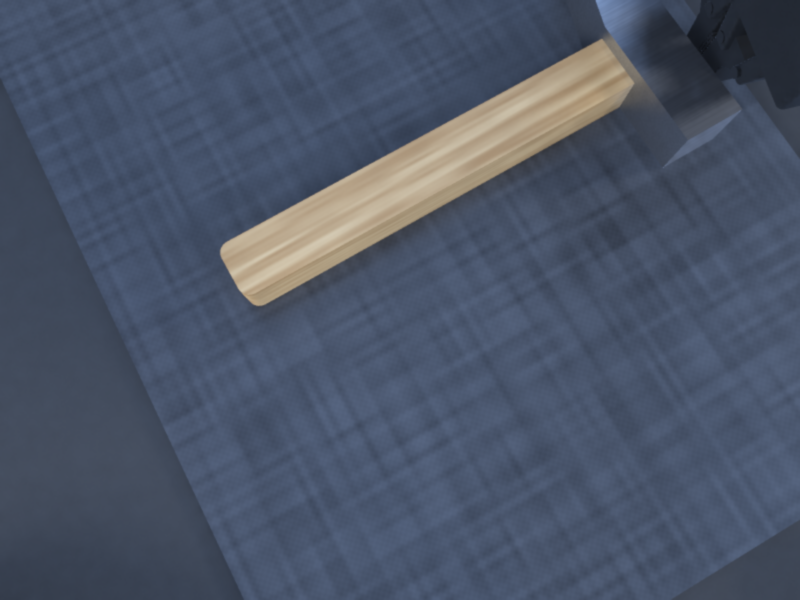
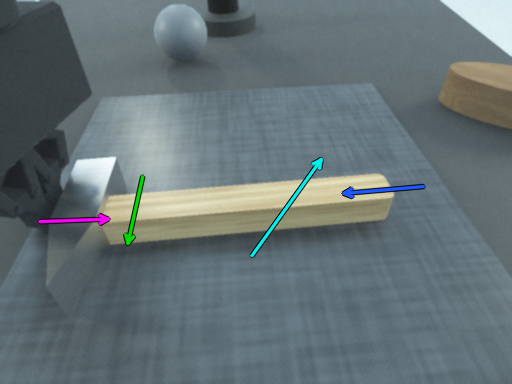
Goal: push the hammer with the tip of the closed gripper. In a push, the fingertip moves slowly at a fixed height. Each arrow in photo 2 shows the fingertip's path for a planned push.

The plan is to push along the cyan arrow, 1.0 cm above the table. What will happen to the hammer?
It slides, and turns counterclockwise by about 25° (seen from above).
